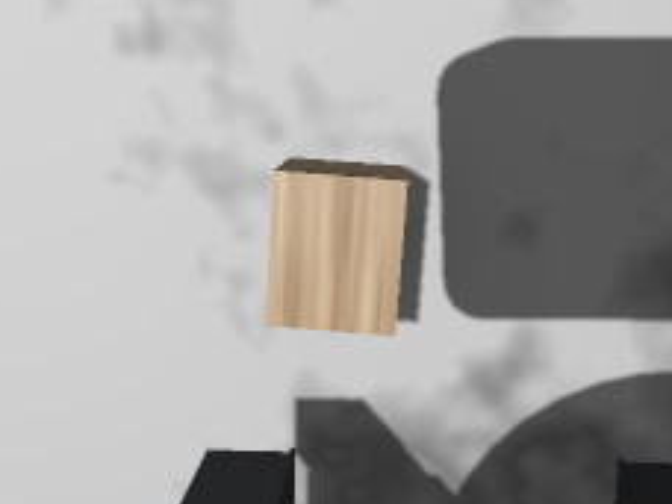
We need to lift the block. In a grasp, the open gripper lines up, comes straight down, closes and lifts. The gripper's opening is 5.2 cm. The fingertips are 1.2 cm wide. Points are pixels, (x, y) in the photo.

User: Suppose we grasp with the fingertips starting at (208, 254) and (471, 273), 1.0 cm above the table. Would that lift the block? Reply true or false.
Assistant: true
